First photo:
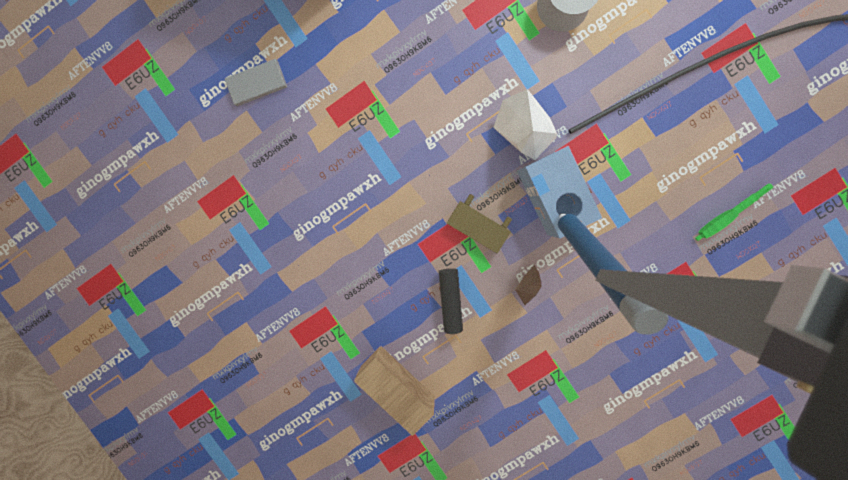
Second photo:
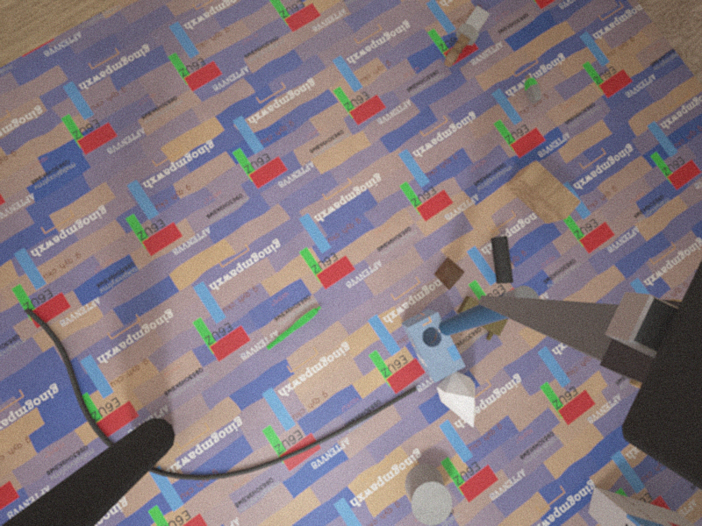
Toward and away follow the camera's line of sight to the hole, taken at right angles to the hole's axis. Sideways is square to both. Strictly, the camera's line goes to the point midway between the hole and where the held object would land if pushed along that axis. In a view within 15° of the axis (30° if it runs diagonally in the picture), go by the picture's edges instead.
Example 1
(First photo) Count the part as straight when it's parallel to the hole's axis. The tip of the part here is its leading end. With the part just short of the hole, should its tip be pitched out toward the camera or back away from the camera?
Out toward the camera

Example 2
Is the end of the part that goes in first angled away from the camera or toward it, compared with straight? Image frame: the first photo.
away

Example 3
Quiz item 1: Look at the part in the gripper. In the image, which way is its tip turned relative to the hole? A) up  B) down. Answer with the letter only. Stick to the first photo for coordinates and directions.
A

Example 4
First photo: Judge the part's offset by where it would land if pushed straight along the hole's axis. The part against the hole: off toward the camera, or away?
toward the camera

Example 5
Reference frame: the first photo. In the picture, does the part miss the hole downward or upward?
It misses downward in the picture.

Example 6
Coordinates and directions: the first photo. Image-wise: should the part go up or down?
Up
